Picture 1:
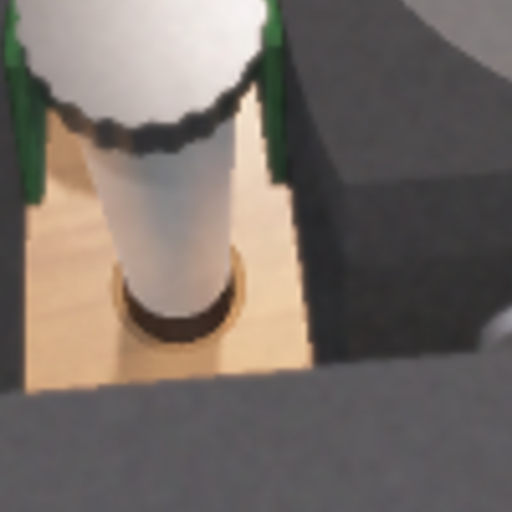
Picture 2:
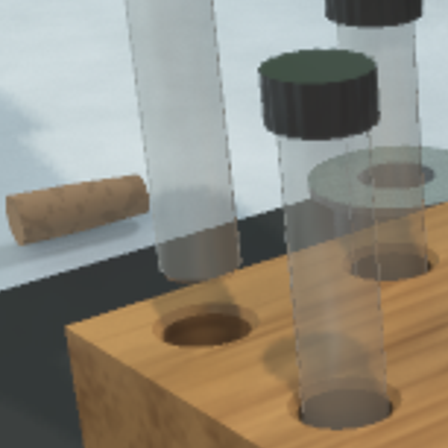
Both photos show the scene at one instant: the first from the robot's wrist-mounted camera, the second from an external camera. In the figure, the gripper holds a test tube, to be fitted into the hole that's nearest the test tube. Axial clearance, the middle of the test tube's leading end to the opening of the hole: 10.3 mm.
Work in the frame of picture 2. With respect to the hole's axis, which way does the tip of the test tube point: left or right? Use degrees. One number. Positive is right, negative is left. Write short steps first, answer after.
Tip at x=201, y=269
30 mm back along its center line: x=180, y=94
If it were straight, that would be at x=180, y=94
The difference has a component of 0.0 px right
At about 6.53 px/mm, that's 0.0 / 6.53 = 0.0 mm
Its top leans asin(0.0 / 30) = 0° that way
Answer: 0
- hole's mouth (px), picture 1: x=179, y=285
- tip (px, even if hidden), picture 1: x=176, y=265
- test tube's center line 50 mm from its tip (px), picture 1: x=163, y=170
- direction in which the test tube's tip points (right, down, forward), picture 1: [-0.02, 0.31, 0.95]
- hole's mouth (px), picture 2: x=205, y=324
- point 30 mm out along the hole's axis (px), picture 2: x=185, y=155
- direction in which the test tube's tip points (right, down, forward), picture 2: [-0.01, 0.88, 0.48]
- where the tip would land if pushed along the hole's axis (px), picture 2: x=207, y=326
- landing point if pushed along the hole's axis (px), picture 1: x=178, y=279
